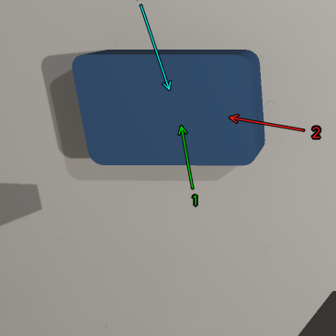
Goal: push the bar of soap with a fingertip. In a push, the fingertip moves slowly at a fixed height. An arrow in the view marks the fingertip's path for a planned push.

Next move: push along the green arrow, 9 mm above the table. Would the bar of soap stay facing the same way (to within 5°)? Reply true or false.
true
